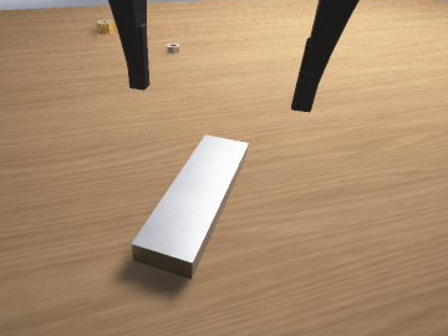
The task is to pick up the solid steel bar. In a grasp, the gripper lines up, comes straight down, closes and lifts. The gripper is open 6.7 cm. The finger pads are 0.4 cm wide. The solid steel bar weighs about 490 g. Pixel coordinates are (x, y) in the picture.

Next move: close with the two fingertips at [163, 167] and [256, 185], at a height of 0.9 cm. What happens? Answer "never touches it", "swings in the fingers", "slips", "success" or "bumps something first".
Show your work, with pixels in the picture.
Way in: clear.
The fingers overlap it by 0.6 cm from their tips.
Width at the pads: 3.5 cm
Once gripped, the pads press on it about 5° from head-on.
Weight: about 490 g
Center of mass: [199, 192], 1.8 cm horizontally from the middle of where it's gripped
The pads can hold that.
Answer: success
